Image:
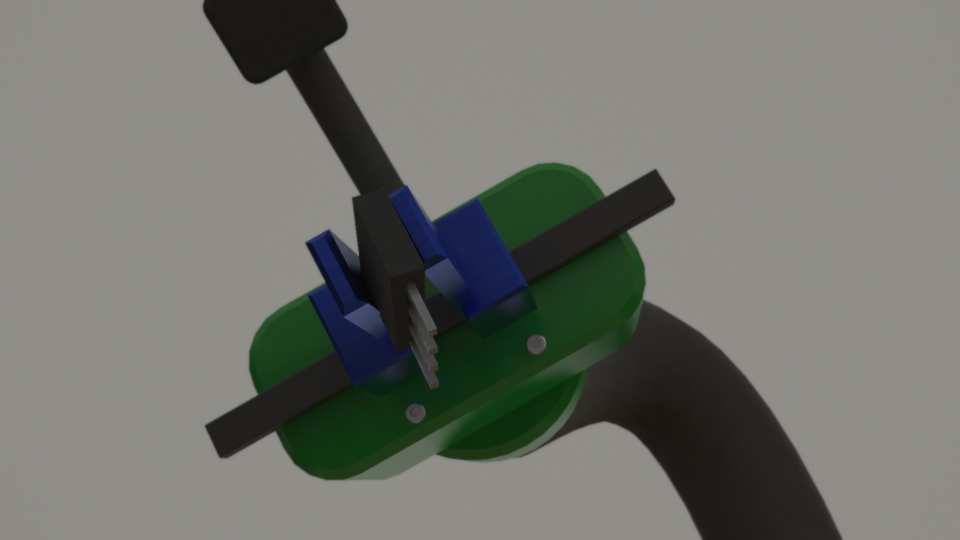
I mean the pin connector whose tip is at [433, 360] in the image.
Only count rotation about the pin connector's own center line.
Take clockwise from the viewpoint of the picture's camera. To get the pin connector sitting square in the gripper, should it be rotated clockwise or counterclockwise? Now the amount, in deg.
20° counterclockwise

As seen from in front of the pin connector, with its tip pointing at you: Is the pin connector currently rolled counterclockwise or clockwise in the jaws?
Clockwise

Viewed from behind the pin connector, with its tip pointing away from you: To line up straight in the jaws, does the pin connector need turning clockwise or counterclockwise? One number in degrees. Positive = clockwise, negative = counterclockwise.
20

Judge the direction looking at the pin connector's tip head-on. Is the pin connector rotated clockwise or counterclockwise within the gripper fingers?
Clockwise
